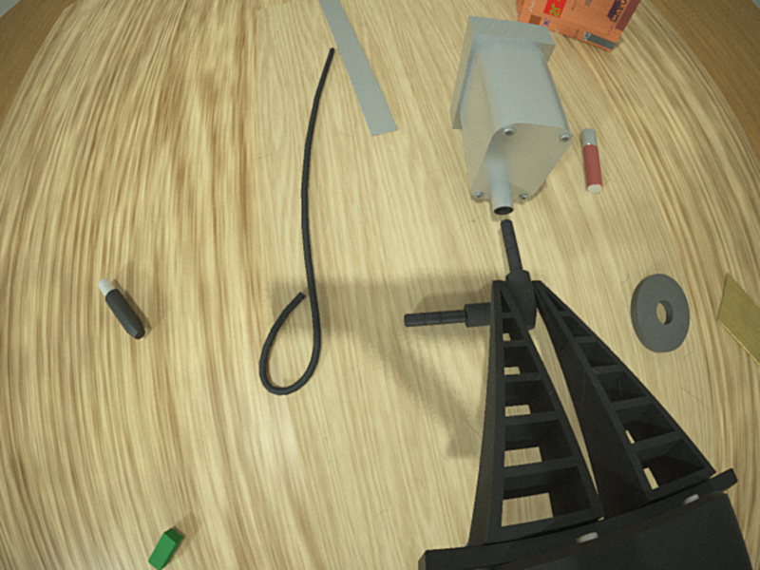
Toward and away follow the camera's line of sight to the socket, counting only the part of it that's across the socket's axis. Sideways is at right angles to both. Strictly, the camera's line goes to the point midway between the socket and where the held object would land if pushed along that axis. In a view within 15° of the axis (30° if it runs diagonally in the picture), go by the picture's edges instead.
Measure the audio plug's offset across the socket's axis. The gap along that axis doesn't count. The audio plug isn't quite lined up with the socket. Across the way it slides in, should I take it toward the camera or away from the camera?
toward
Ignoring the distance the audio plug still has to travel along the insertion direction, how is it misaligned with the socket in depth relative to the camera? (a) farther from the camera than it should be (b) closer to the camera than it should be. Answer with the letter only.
a
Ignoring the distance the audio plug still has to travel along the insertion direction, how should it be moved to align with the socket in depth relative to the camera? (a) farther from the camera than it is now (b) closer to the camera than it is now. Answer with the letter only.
b
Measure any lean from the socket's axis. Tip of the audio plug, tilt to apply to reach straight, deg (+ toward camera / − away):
13°
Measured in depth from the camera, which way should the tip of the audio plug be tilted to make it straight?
Toward the camera
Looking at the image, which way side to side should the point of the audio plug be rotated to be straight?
Right
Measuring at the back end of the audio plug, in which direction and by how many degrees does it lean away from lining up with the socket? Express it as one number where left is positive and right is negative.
-5°
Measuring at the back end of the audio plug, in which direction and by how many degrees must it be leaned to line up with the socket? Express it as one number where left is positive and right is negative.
+5°
